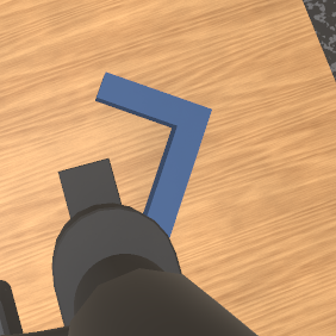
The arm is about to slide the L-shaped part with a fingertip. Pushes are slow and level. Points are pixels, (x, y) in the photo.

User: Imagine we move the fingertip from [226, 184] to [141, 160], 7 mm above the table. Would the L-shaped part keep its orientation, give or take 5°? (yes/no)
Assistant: no
